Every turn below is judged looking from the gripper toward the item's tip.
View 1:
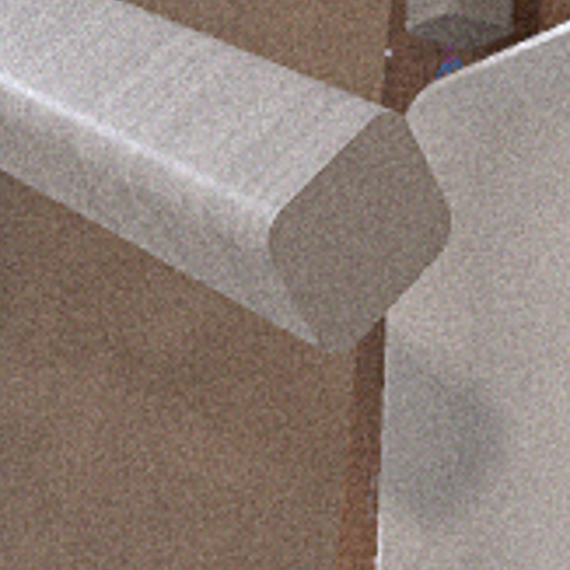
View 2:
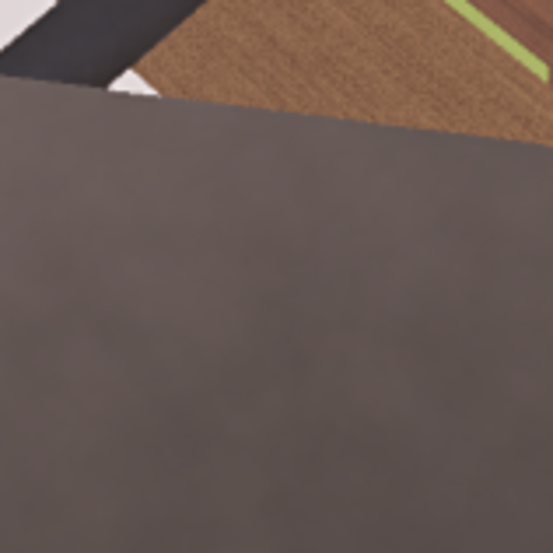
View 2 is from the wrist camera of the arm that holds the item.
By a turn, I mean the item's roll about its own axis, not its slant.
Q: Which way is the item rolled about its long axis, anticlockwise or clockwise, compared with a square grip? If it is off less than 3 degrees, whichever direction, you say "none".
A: clockwise
